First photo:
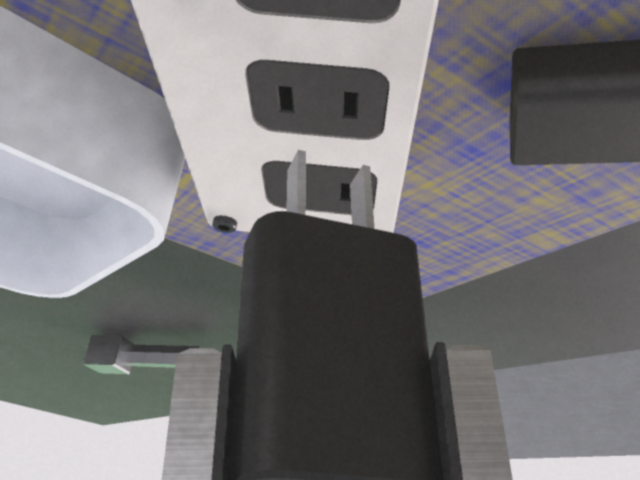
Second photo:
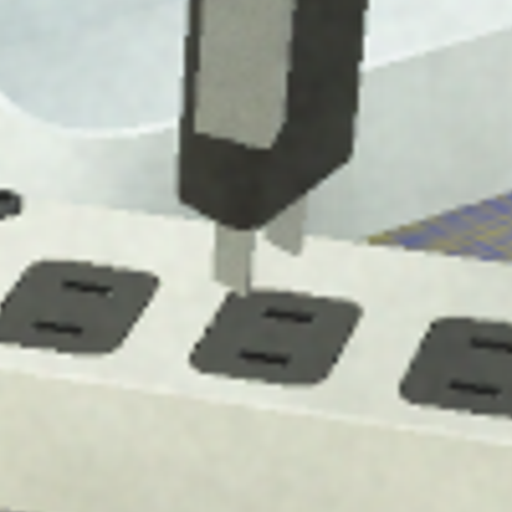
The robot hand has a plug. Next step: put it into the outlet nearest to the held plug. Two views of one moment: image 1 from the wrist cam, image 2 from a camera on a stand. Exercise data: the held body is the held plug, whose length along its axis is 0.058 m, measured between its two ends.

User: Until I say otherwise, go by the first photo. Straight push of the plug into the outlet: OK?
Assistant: Not yet. Tilt the plug's tail end 7° left and 7° away from the camera, pivoting on its leading end. Twist it 20° counterclockwise, as seen from its tail end. Move the plug 3.9 mm left and 1.4 mm toward the camera. Then guide it straight in.

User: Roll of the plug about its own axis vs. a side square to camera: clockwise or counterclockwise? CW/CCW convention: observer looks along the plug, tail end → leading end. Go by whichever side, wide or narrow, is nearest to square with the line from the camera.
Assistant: Clockwise

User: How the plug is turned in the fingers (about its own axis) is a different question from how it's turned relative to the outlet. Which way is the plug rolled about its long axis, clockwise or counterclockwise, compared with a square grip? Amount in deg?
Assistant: Clockwise, 20°

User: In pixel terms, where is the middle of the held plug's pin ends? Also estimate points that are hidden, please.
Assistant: (328, 166)

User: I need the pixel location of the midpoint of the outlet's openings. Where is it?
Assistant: (317, 102)

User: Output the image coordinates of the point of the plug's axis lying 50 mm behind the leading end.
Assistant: (335, 434)

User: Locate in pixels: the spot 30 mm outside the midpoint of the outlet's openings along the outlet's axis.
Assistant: (296, 238)

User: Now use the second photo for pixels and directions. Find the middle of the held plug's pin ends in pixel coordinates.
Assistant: (257, 268)

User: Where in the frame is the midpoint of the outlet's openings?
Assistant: (276, 335)

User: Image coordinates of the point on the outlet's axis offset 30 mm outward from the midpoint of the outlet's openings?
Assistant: (275, 159)

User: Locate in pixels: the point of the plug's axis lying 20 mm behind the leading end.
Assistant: (266, 161)

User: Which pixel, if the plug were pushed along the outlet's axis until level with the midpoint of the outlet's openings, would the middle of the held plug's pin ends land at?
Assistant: (257, 346)

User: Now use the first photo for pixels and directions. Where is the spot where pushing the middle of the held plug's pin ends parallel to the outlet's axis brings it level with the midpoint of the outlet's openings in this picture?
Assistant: (336, 110)

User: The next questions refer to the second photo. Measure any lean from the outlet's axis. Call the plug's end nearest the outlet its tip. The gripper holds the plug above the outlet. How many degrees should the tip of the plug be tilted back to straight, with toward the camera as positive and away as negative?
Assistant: +9°

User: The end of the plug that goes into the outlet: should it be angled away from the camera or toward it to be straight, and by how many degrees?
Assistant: Toward the camera, 9°
